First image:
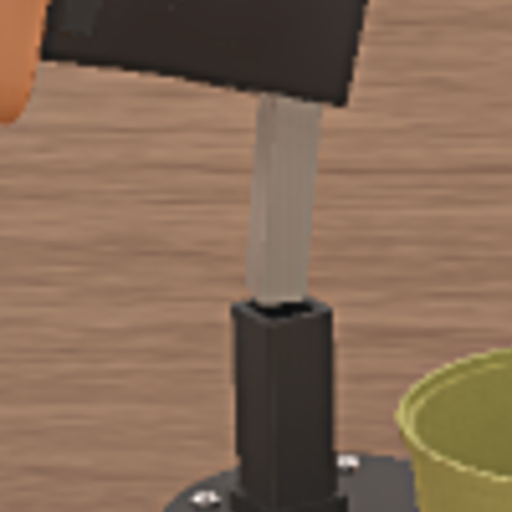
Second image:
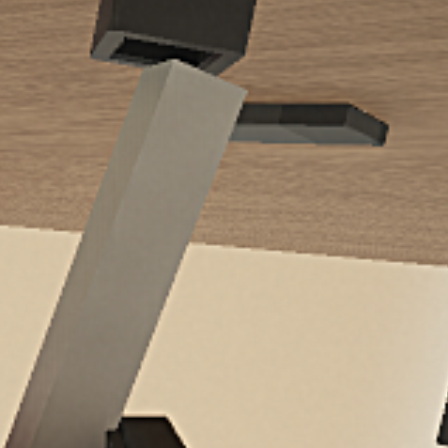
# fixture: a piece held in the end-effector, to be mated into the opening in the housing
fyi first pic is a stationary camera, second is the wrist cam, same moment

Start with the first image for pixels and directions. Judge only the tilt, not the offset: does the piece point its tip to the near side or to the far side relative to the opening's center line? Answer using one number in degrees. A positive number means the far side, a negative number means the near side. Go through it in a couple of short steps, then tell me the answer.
If it were straight, the piece would be seen about 70° from end-on
It's seen about 62° from end-on
Its rear end leans 70 - 62 = 8° to the near side, so its tip points to the far side
=> 8
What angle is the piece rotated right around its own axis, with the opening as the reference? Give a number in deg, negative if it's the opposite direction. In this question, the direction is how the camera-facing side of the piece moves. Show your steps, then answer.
Across its tip, its midline runs from (252, 294) to (297, 289)
Matched to the opening, that would run from (253, 296) to (295, 287)
So it's rolled about 11° left
=> -11
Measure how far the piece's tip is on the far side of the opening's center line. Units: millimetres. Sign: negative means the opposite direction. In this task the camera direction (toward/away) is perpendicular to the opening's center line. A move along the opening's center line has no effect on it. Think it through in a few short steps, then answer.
The first image: tip at (274, 291), opening at (282, 306)
The second image: tip at (194, 79), opening at (163, 56)
Let g be the gap along the axis, d the offset away from the first image's camera, and s the offset to the right in the first image
s ≈ -1.3 mm
In the first image it looks 2.9 mm out along the axis: 0.94 g + 0.35 d = 2.9
In the second image it looks 3.8 mm across the axis (right is positive): 0.77 d - 0.64 s = 3.8
Solving: g = 1.6 mm, d = 3.9 mm
=> 3.9
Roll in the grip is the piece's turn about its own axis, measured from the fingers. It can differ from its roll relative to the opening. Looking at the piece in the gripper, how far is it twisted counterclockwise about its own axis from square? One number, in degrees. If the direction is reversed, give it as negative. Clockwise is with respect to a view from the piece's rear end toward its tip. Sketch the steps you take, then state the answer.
Across its tip, its midline runs from (252, 294) to (297, 289)
Square in the fingers, that would run from (253, 296) to (295, 287)
So it's rolled about 11° clockwise
=> -11
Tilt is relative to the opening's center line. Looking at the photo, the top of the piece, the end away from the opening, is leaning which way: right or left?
right
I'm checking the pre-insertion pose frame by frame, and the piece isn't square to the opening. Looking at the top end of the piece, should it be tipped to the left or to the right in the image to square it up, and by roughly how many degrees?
To the left, about 6°
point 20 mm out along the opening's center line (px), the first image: (279, 206)
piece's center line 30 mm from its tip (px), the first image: (286, 149)
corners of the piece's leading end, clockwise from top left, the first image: (244, 283), (289, 278), (305, 300), (259, 305)
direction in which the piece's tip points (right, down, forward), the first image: [-0.03, 0.83, 0.56]
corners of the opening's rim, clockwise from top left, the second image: (128, 39), (217, 54), (195, 72), (113, 57)
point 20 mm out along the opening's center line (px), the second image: (127, 239)
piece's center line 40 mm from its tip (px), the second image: (67, 414)
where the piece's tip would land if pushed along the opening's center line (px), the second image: (197, 64)
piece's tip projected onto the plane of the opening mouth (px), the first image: (274, 299)
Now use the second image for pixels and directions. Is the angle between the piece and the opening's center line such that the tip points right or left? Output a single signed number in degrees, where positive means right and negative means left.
10
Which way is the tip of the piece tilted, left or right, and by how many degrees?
Right, 10 degrees
